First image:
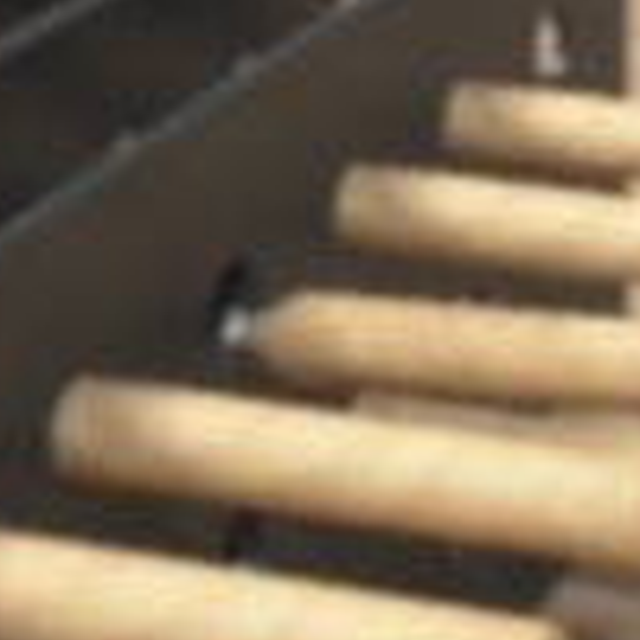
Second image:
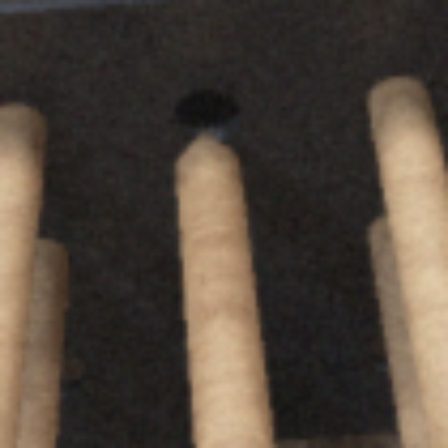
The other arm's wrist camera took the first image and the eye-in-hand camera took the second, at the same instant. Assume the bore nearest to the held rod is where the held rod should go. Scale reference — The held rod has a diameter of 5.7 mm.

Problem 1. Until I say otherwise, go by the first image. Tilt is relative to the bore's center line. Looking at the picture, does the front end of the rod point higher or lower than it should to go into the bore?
lower
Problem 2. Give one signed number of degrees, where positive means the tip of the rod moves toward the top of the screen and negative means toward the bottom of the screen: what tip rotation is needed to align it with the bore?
3
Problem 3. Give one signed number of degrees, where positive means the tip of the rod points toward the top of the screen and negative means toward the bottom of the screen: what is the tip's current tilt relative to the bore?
-3
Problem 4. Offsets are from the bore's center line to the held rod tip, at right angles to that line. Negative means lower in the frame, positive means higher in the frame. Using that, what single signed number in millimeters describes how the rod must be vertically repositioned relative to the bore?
+2 mm
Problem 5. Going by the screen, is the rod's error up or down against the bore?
The error is down on the screen.
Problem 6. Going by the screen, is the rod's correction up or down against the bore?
The correction is up on the screen.
